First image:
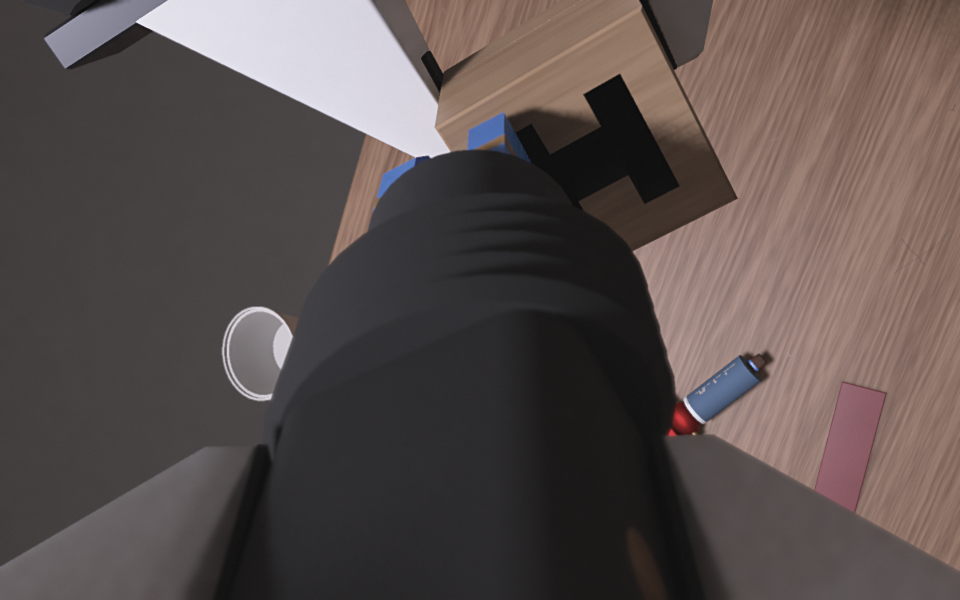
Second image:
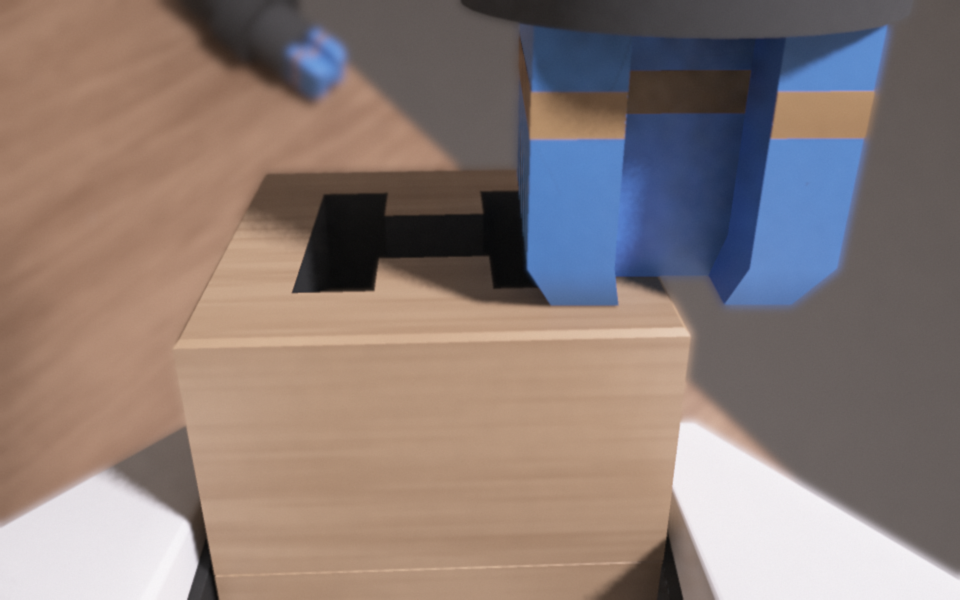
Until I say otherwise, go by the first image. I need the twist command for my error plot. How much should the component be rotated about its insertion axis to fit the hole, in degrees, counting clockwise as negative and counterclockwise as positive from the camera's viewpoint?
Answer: 3°
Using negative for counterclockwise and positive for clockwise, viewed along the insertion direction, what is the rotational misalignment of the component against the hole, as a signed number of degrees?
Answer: +3°
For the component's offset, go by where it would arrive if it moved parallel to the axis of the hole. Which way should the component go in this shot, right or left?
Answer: It should go right.
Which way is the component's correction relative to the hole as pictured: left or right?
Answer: Right
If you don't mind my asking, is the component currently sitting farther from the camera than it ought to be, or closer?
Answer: farther
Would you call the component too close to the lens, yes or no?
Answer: No
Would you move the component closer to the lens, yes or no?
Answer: Yes
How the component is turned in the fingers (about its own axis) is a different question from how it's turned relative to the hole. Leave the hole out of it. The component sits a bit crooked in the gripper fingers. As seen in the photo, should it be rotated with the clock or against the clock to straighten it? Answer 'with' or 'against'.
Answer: with
